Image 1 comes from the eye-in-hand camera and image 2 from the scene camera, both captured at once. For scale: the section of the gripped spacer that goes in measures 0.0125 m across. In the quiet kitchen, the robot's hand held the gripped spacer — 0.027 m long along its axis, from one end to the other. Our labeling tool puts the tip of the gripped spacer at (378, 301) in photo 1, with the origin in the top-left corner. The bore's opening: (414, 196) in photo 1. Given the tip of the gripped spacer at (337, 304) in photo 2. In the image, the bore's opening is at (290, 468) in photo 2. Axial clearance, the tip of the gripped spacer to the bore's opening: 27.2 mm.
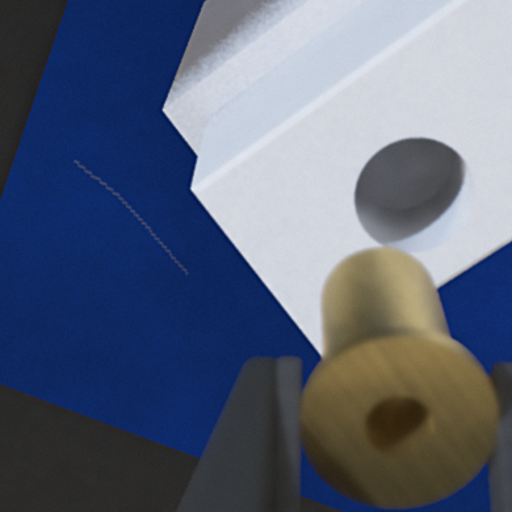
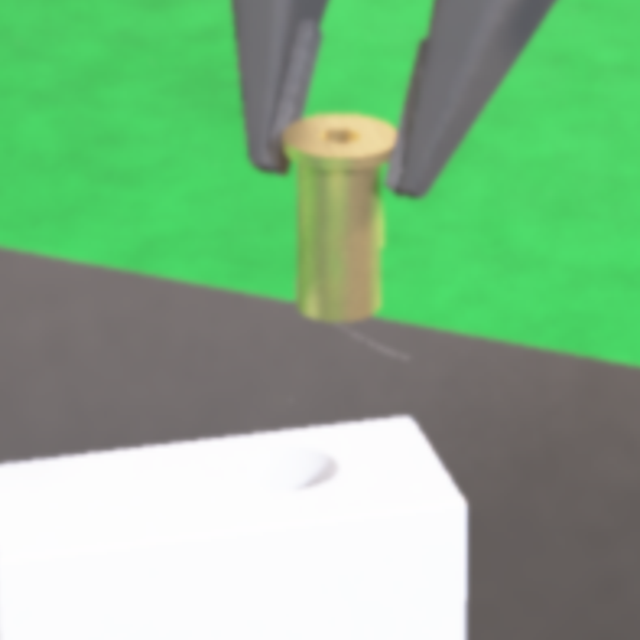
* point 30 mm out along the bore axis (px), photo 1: (447, 285)
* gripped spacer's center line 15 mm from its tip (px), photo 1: (388, 364)
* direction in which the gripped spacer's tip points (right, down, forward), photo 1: [0.03, -0.45, 0.89]
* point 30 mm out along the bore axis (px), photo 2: (287, 288)
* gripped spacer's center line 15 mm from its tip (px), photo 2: (339, 211)
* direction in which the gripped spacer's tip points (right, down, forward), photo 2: [-0.03, 0.89, 0.46]
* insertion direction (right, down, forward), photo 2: [-0.01, 0.89, 0.46]
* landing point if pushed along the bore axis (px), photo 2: (339, 466)
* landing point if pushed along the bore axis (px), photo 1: (360, 219)
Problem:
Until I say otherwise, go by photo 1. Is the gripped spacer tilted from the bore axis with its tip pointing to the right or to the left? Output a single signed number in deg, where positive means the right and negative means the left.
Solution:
+1
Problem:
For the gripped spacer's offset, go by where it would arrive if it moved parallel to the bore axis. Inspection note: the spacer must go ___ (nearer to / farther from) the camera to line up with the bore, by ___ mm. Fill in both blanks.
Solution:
Nearer to, 0.7 mm
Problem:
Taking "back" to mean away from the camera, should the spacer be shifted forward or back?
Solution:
forward
